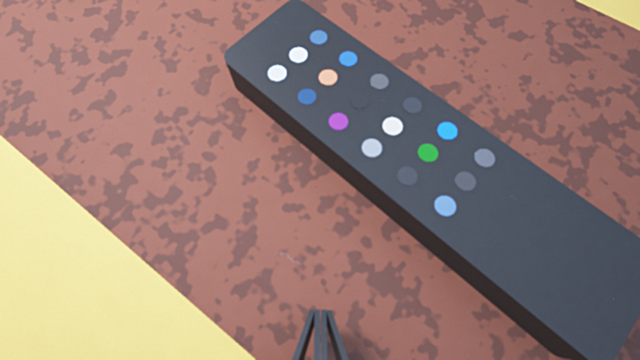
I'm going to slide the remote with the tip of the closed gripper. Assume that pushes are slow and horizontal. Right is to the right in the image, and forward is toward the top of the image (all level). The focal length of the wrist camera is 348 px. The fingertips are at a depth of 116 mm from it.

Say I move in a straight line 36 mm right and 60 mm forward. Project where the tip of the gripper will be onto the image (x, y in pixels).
(410, 152)

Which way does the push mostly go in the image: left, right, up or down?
up

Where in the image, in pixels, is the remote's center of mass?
(412, 156)

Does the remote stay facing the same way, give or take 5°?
Yes.

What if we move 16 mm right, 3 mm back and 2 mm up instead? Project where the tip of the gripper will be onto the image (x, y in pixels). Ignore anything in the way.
(369, 326)
